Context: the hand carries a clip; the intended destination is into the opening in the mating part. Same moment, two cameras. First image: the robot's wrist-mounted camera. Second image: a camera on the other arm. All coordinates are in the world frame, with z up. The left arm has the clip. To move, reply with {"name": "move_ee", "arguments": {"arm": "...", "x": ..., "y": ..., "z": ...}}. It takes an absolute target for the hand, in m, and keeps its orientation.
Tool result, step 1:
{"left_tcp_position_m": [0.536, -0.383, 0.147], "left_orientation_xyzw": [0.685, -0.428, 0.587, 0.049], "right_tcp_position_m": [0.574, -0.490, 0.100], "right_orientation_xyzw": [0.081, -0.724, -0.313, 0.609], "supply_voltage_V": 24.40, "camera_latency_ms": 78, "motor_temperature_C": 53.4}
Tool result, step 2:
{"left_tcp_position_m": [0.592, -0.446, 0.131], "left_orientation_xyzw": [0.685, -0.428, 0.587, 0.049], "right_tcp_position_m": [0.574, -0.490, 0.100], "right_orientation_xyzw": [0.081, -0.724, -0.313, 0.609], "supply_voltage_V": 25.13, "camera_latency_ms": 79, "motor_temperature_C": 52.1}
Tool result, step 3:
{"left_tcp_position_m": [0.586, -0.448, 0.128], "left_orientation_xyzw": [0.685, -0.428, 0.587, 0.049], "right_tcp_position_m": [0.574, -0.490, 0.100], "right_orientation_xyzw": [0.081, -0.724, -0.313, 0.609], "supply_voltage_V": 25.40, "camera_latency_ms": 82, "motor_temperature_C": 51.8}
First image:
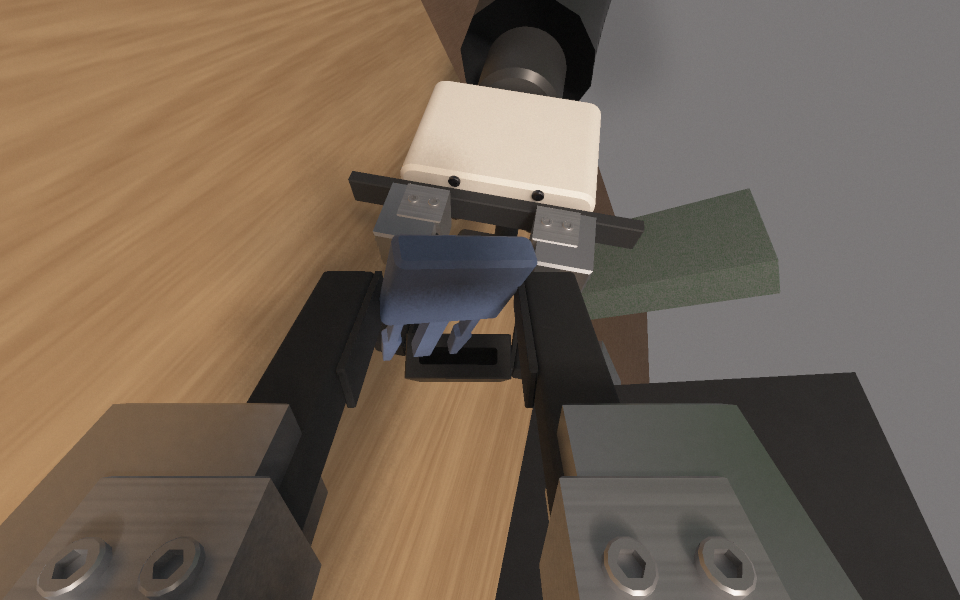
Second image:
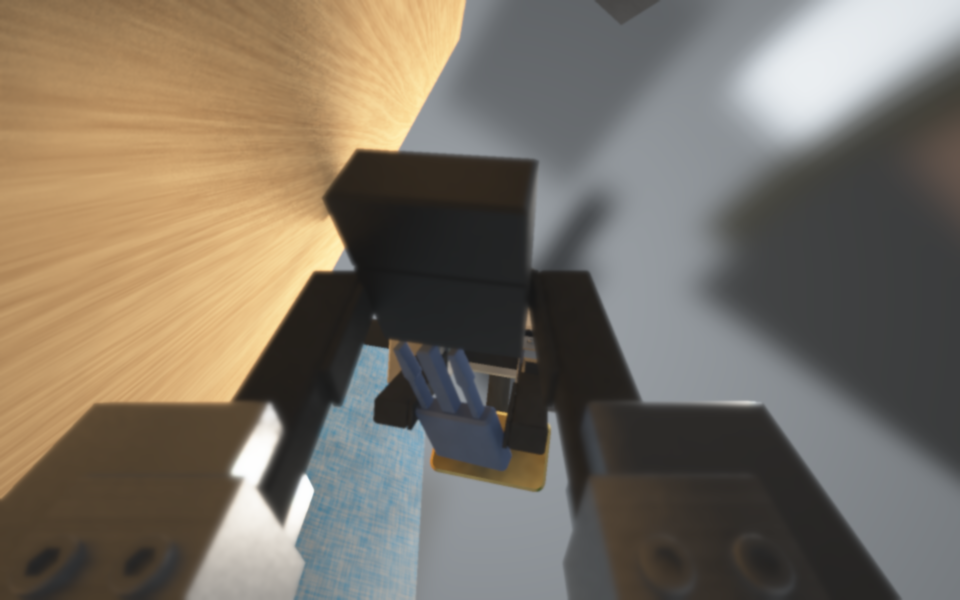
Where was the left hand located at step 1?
[0.536, -0.383, 0.147]
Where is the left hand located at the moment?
[0.586, -0.448, 0.128]
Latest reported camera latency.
82 ms
